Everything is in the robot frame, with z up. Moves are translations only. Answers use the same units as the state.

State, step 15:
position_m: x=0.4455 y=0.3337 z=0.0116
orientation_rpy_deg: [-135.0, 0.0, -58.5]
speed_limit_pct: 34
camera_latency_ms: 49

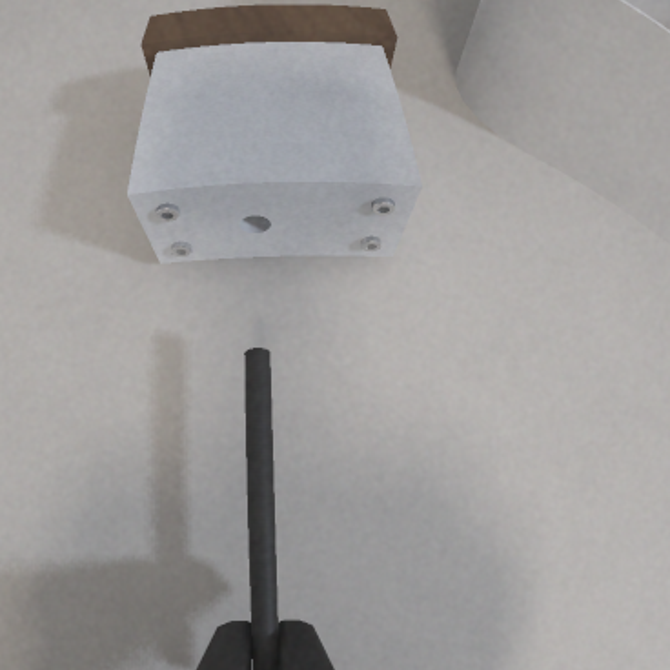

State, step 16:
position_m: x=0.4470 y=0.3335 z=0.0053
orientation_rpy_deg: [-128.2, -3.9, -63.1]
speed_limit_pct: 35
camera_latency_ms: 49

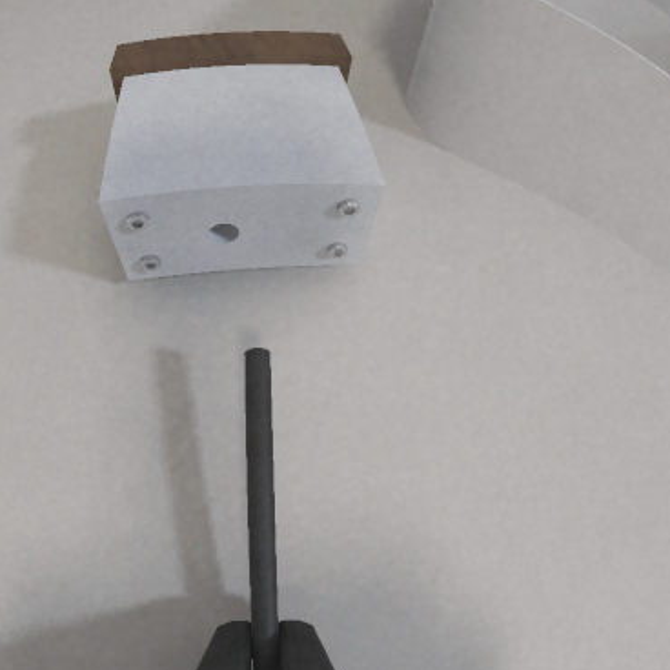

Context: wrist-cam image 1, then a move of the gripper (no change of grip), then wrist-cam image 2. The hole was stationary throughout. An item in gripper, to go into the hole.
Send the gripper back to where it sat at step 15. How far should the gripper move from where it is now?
x=-0.0015 y=0.0002 z=0.0063
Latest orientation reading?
[-128.2, -3.9, -63.1]
